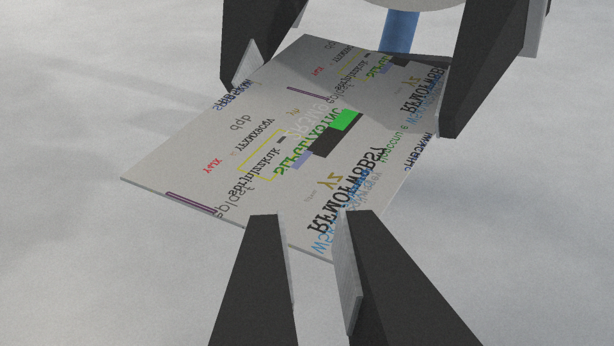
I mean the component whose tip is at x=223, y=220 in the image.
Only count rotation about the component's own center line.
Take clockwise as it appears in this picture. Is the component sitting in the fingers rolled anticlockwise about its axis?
No
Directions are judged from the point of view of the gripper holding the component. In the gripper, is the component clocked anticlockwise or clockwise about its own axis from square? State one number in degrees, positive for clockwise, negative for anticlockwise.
-5
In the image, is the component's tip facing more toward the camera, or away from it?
Toward
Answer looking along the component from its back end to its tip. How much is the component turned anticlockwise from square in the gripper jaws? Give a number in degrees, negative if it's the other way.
5
